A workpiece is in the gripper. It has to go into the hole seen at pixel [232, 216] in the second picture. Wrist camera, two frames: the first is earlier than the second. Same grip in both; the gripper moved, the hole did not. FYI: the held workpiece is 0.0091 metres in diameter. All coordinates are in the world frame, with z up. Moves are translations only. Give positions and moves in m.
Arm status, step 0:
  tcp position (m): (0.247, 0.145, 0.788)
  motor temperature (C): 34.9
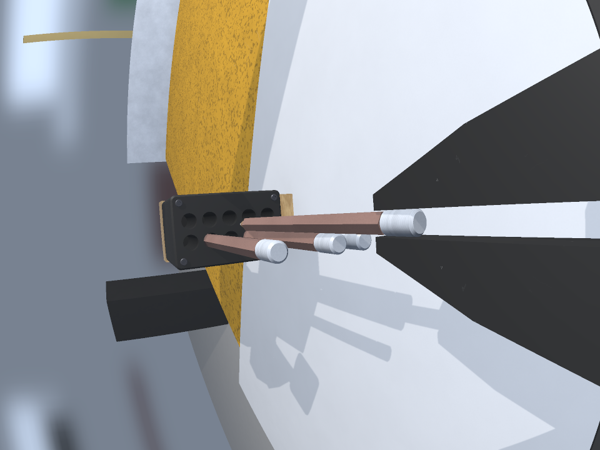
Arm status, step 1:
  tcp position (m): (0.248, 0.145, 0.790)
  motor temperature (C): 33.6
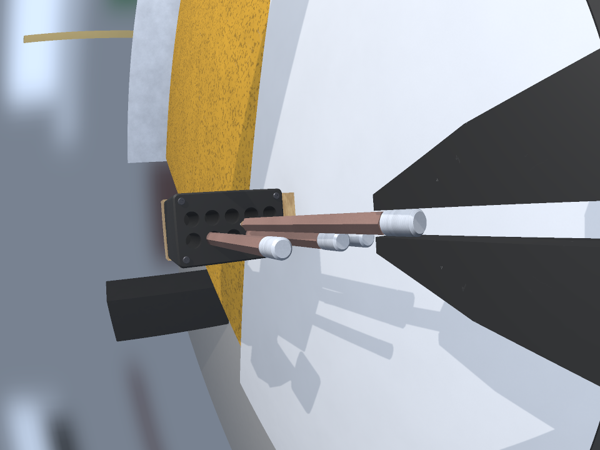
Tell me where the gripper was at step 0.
(0.247, 0.145, 0.788)
